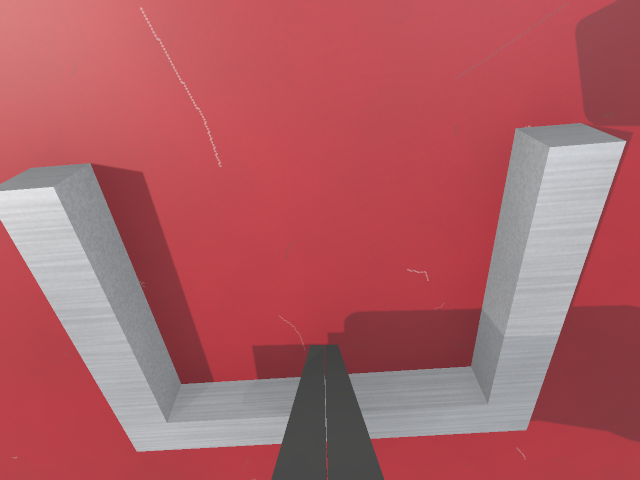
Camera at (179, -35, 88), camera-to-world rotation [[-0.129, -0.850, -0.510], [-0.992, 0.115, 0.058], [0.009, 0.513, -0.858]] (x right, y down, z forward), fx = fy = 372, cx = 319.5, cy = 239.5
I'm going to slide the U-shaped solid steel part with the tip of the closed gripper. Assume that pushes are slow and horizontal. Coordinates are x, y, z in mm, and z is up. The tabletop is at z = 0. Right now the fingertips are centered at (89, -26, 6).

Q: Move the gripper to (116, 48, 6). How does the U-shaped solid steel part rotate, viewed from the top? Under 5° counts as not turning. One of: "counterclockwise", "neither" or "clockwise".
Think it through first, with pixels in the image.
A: The push goes from (324, 353) to (58, 313).
In the image, it goes mostly left.
The center of mass is at (320, 353).
The push's line passes through the center of mass.
Pushing left, through the center of mass, slides it with almost no turn.
Answer: neither
